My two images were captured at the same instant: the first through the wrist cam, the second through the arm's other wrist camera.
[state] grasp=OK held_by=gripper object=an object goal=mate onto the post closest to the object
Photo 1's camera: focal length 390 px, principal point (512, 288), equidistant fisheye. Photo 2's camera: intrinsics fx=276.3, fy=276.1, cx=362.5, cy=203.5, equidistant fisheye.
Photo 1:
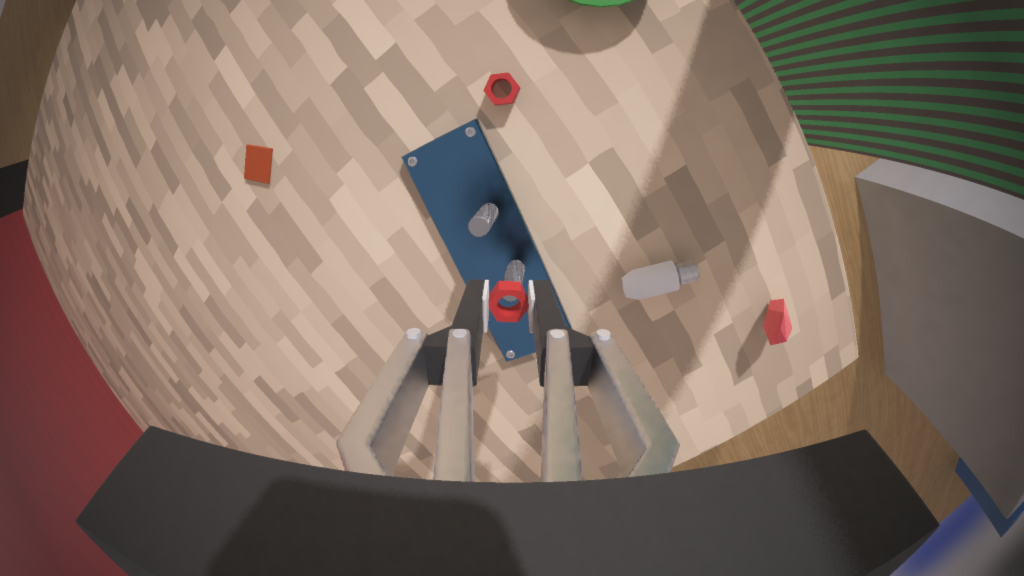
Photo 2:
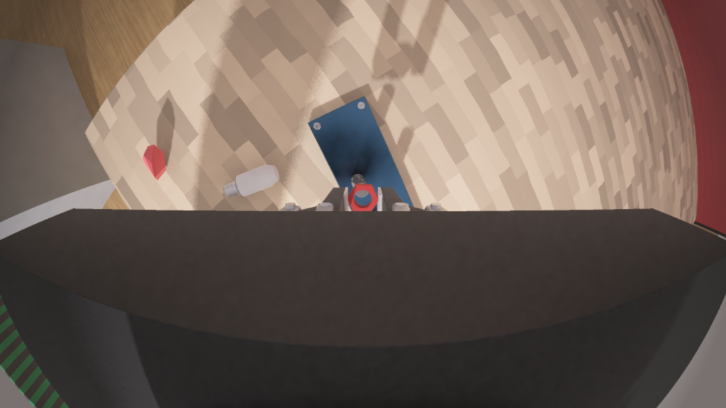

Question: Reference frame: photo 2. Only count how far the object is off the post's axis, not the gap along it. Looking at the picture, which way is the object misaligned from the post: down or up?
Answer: Down

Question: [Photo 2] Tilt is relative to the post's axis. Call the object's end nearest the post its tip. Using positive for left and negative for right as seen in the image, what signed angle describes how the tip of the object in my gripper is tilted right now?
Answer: -8°

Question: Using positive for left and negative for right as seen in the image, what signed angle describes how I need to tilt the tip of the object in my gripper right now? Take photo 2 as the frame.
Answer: 8°
